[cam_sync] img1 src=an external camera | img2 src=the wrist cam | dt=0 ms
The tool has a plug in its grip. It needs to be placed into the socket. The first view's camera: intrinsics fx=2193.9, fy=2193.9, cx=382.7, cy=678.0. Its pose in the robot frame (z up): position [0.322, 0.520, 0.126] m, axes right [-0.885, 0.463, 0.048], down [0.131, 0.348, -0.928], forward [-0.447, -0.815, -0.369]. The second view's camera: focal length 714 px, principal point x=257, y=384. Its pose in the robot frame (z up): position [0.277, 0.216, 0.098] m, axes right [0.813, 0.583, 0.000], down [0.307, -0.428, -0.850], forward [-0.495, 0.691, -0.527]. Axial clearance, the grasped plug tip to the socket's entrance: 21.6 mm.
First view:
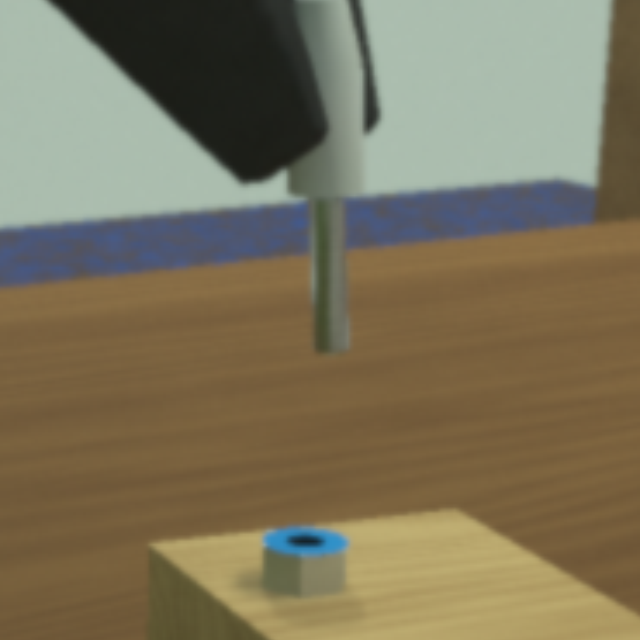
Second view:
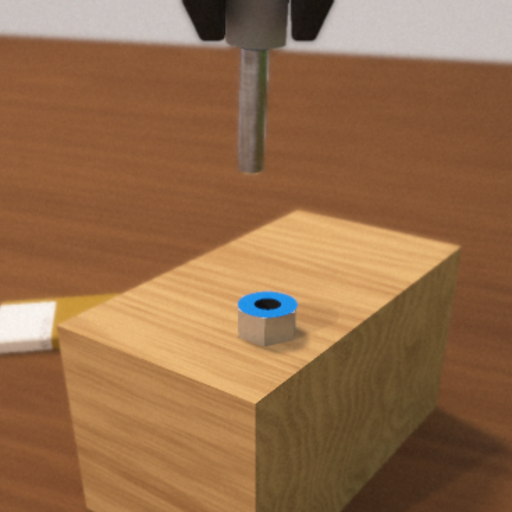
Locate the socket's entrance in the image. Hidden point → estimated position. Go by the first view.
x=305, y=541

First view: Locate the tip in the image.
x=331, y=353

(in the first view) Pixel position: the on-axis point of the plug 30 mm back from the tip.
x=322, y=78

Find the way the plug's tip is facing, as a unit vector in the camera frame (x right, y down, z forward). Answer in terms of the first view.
[0.02, 0.92, 0.38]

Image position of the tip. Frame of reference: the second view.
x=250, y=172

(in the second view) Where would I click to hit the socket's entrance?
x=267, y=304

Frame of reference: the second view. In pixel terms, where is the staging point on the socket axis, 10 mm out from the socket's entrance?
x=268, y=247

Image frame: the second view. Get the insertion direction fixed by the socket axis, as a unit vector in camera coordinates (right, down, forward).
[0.00, 0.85, 0.53]

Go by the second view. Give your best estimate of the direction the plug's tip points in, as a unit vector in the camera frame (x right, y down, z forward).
[-0.04, 0.82, 0.58]

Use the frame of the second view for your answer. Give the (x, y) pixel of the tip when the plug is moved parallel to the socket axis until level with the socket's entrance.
x=251, y=301

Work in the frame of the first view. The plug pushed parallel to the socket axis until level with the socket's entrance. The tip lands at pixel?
x=324, y=536

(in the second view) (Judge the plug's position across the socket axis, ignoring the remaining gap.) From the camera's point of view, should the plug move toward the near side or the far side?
Toward the near side.

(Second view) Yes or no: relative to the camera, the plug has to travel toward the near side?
Yes

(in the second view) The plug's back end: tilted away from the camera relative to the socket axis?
No

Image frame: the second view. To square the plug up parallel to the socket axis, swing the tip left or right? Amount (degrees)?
Right, 2.5°

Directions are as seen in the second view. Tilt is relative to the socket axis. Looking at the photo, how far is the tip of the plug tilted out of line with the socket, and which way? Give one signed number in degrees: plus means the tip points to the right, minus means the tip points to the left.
-2.5°

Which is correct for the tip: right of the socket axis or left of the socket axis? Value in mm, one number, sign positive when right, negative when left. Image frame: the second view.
-2.7

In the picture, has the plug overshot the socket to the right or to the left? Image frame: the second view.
It has overshot to the left.

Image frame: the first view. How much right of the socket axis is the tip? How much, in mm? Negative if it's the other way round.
2.1

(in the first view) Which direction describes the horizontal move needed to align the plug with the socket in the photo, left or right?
Left

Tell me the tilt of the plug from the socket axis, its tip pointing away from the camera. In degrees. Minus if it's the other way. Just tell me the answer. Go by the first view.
0.6

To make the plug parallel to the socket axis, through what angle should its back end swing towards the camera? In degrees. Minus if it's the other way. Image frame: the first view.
-0.6
